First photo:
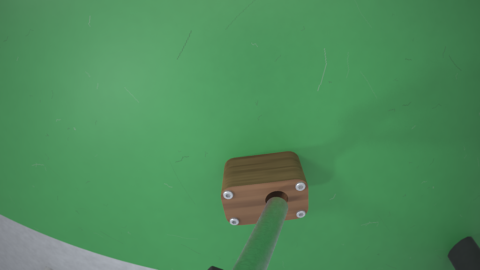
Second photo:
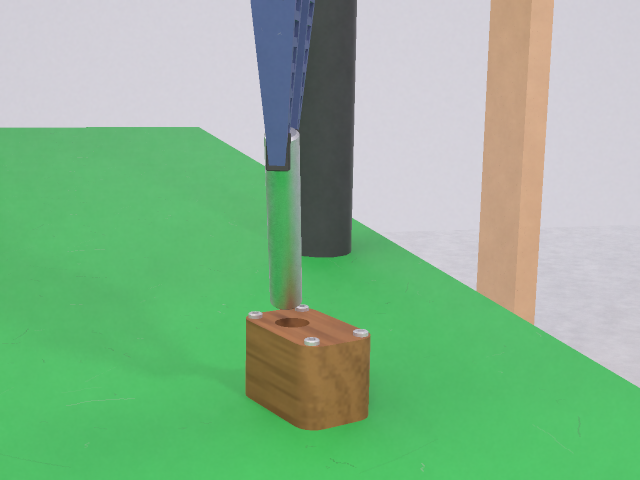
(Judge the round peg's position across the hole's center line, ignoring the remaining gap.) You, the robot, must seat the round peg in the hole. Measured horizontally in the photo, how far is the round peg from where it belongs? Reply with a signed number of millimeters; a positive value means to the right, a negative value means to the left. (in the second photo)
-2.7 mm

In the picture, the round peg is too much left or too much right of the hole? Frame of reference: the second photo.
Too much left

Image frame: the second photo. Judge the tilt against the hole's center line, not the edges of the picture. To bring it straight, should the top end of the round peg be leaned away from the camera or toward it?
Lean it 20.7 degrees away from the camera.

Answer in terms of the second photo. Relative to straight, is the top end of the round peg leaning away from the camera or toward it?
It leans 20.7 degrees toward the camera.

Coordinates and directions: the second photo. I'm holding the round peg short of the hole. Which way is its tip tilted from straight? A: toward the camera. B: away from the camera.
B

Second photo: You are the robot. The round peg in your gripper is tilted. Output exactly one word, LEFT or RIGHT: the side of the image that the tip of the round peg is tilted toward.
RIGHT

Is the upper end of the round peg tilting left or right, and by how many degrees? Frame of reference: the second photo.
Left, 1.7 degrees

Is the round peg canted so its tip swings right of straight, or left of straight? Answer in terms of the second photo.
Right

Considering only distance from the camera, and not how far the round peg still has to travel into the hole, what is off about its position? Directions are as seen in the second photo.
It is too close to the camera

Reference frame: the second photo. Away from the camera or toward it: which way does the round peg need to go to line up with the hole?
away

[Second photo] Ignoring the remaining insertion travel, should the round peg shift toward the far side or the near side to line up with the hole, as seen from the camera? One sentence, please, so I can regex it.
It should shift toward the far side.
